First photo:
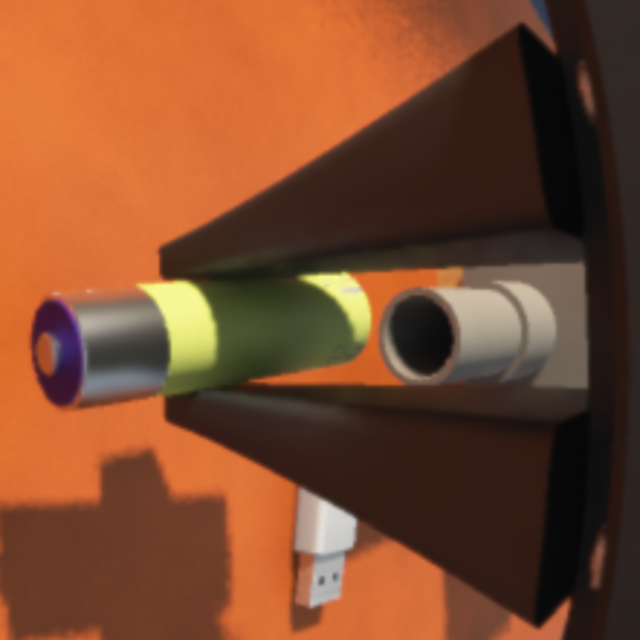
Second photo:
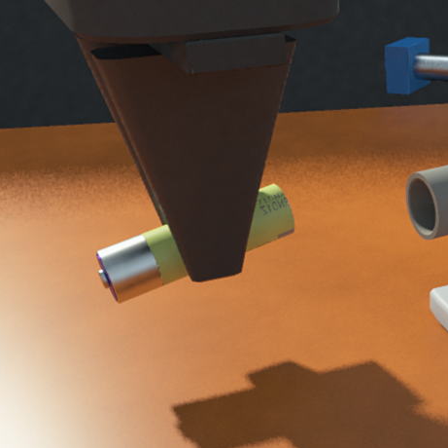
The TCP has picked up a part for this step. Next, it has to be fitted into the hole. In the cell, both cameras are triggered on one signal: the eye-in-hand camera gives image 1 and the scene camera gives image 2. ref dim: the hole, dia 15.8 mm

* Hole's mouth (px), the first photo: (418, 337)
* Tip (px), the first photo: (337, 318)
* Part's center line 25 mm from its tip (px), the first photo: (216, 333)
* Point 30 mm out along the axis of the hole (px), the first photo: (337, 344)
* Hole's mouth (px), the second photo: (421, 206)
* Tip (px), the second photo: (283, 208)
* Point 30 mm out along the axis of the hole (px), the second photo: (325, 229)
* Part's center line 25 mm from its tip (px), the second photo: (198, 242)
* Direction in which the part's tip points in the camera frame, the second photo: [0.86, -0.38, 0.32]
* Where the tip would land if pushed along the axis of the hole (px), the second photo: (413, 179)
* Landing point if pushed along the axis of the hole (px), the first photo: (447, 314)
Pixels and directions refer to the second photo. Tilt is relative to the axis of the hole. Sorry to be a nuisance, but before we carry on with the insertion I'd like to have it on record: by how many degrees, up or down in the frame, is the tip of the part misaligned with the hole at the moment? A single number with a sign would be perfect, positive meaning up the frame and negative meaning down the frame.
+8°
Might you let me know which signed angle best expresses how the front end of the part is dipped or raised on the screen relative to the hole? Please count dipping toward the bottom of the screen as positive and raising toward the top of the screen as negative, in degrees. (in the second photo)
-8°
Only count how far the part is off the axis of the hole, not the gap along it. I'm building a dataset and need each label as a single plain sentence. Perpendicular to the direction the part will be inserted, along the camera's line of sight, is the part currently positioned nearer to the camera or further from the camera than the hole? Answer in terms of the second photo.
It is positioned further from the camera.
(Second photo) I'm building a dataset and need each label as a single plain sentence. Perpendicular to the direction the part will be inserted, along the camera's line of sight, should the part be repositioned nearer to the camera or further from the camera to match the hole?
It should be repositioned nearer to the camera.
